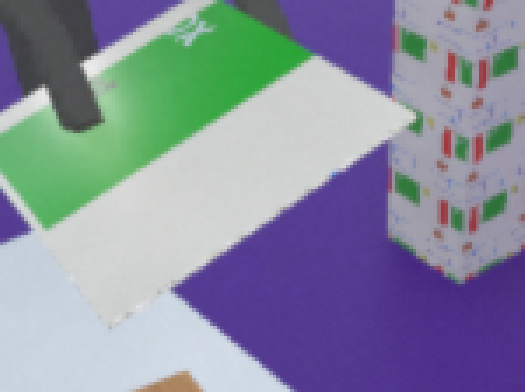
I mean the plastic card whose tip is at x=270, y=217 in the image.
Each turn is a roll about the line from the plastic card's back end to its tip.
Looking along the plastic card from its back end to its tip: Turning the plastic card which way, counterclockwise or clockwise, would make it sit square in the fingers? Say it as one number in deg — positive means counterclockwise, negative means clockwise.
17
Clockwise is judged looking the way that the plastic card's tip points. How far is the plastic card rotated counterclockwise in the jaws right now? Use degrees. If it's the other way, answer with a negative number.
-17
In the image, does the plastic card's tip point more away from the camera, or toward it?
toward
